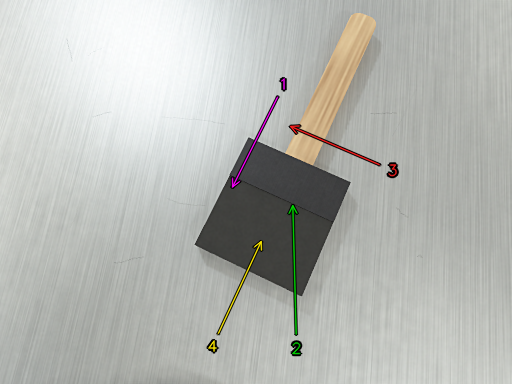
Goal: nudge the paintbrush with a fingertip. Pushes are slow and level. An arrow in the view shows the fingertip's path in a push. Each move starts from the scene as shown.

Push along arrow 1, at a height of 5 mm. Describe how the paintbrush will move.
It slides, and turns counterclockwise by about 25° (seen from above).

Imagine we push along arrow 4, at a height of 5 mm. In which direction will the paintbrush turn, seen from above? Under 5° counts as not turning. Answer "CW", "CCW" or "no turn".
no turn

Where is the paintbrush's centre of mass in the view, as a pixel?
(294, 169)

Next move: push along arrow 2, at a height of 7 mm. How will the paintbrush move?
It slides along with almost no turn.
